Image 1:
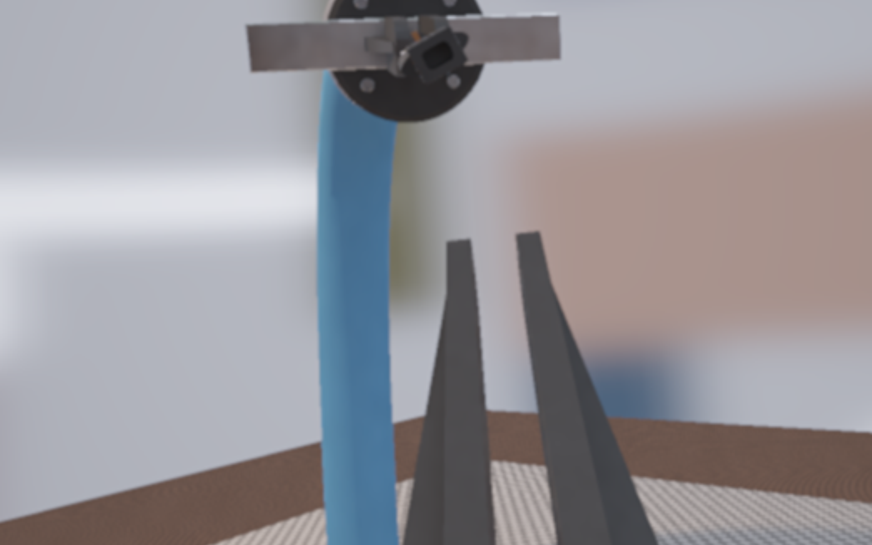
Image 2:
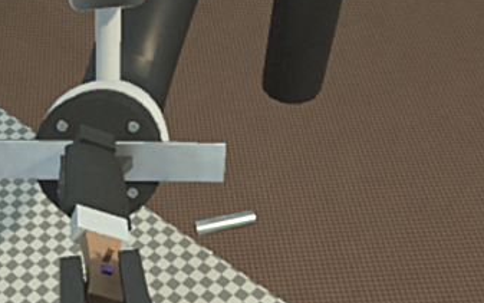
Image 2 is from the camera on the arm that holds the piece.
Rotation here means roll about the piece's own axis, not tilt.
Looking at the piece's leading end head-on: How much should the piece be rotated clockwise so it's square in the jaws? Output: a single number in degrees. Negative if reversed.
26
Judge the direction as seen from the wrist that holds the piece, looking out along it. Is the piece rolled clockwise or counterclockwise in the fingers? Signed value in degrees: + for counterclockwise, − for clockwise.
-26
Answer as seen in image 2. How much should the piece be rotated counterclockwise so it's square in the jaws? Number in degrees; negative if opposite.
26
